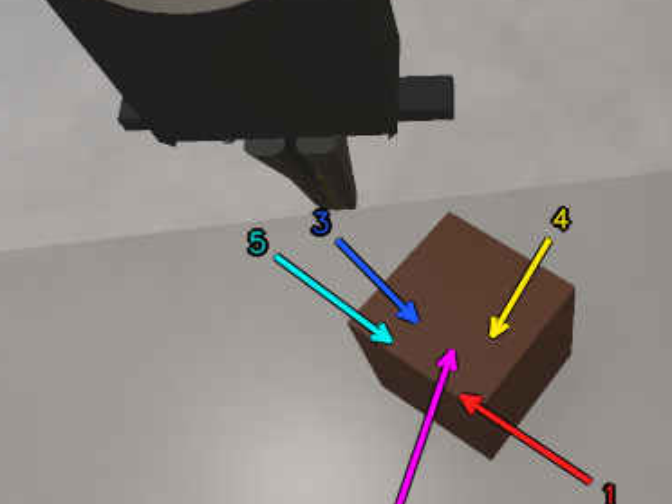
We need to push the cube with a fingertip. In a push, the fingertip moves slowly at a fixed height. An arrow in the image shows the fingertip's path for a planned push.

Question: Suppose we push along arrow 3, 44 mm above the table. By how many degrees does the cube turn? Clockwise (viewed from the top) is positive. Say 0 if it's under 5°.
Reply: -16
